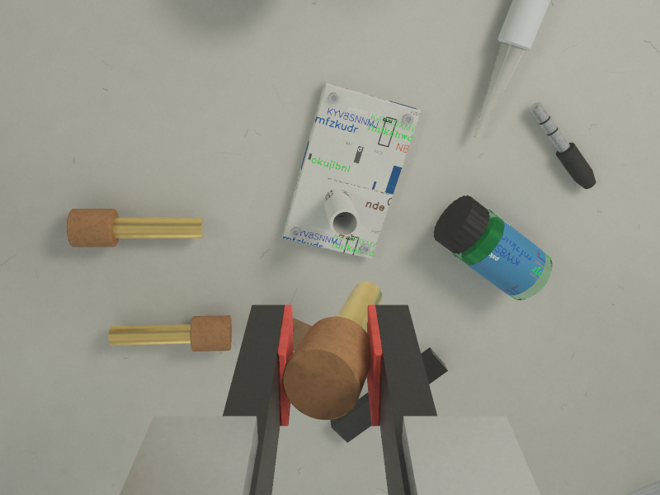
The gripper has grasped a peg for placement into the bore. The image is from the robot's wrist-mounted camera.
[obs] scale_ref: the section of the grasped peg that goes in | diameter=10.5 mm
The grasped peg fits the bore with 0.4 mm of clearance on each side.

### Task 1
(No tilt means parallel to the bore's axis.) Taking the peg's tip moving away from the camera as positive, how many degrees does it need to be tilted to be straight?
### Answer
-12°
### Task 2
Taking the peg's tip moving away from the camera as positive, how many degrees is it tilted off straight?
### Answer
12°
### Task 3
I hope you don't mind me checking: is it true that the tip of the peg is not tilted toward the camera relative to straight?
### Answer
Yes
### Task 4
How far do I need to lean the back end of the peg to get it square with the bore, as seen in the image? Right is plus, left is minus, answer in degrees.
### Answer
16°
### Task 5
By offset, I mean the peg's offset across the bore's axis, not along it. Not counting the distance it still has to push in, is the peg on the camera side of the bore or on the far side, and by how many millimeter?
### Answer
On the camera side, 2.5 mm.
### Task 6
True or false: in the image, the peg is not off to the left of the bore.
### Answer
False
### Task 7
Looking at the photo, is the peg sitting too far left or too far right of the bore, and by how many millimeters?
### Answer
Too far left, 1.1 mm
